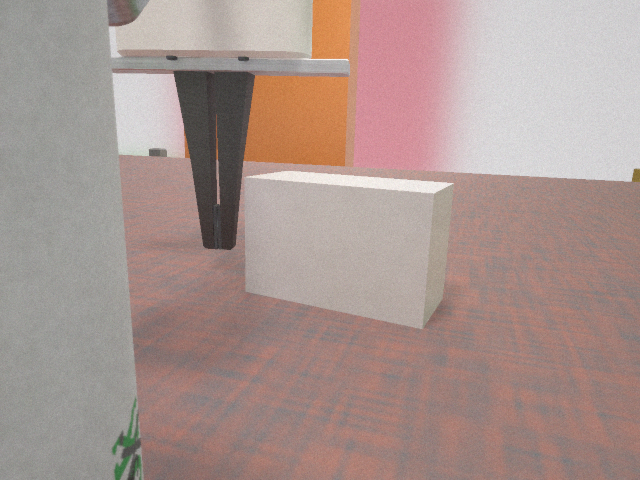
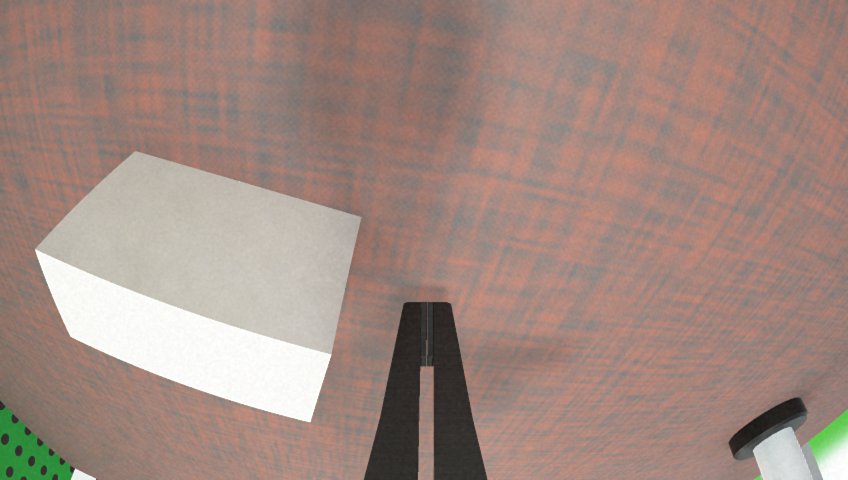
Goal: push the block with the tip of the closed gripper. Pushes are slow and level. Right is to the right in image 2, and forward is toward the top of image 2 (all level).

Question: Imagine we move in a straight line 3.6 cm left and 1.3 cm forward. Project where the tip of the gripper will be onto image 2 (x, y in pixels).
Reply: (318, 277)

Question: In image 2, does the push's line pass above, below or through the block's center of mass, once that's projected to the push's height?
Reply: Through it

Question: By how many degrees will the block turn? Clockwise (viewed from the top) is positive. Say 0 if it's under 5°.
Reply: 0

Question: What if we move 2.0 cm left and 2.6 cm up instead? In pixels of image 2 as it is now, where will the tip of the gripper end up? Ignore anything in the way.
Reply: (360, 368)
